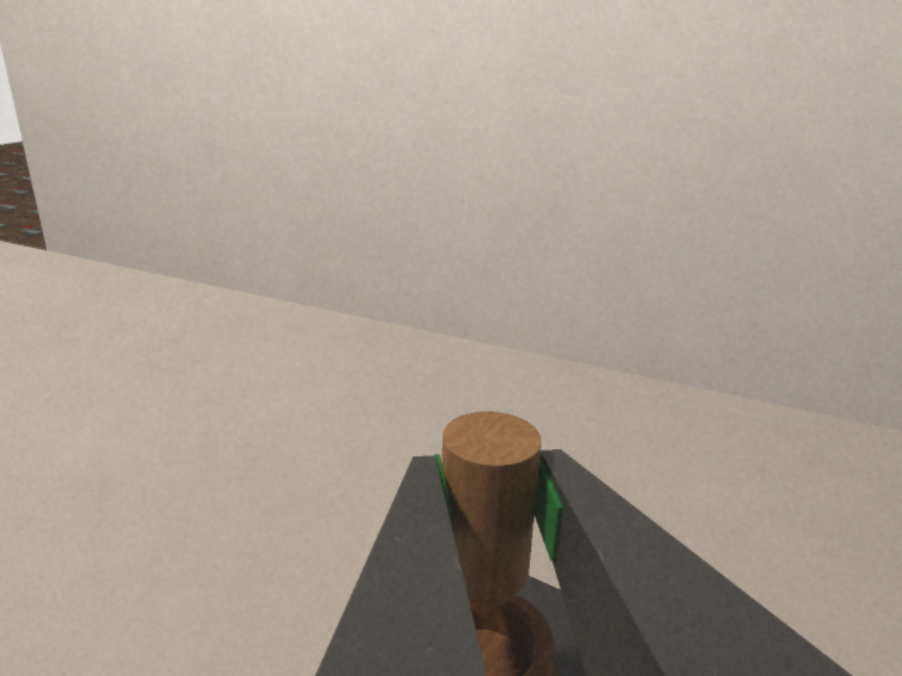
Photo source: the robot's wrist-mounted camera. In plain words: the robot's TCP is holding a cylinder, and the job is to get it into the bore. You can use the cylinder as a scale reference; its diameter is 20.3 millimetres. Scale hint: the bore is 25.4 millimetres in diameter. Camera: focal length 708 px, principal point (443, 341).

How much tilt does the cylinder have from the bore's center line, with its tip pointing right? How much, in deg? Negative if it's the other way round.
0
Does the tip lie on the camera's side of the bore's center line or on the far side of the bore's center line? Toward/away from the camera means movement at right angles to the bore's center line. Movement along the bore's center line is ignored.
far side
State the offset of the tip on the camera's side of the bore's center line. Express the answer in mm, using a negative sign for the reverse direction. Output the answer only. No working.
-2.3
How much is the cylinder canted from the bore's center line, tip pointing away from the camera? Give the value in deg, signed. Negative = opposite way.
0
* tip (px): (481, 607)
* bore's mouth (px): (481, 638)
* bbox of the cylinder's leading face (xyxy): [472, 600, 490, 614]
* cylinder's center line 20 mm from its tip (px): (485, 540)
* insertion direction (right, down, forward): [-0.02, 0.90, 0.43]
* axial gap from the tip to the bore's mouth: 7.4 mm
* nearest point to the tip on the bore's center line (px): (483, 615)
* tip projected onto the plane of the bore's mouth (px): (480, 630)
